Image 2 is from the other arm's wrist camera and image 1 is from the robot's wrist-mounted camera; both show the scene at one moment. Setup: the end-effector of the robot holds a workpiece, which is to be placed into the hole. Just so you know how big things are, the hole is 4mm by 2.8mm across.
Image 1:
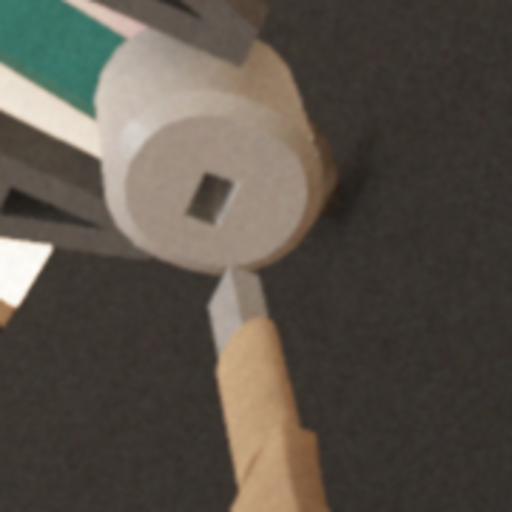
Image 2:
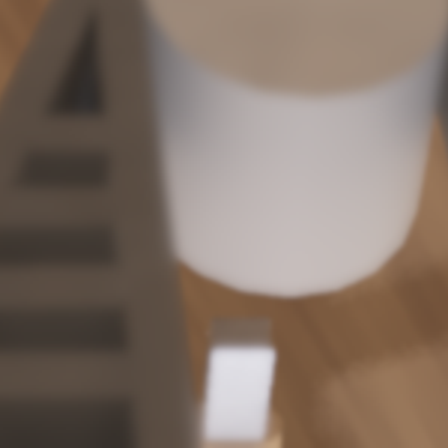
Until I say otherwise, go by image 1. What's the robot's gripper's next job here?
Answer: It's lined up and straight, so guide it straight in.
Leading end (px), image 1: (233, 289)
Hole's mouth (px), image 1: (211, 200)
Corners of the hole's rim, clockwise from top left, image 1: (205, 172), (238, 184), (217, 227), (185, 215)
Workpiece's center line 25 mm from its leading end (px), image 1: (273, 475)
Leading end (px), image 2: (241, 334)
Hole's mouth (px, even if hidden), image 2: (255, 171)
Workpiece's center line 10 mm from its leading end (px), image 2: (231, 426)
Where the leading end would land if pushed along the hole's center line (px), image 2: (259, 170)
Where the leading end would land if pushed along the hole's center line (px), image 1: (213, 197)
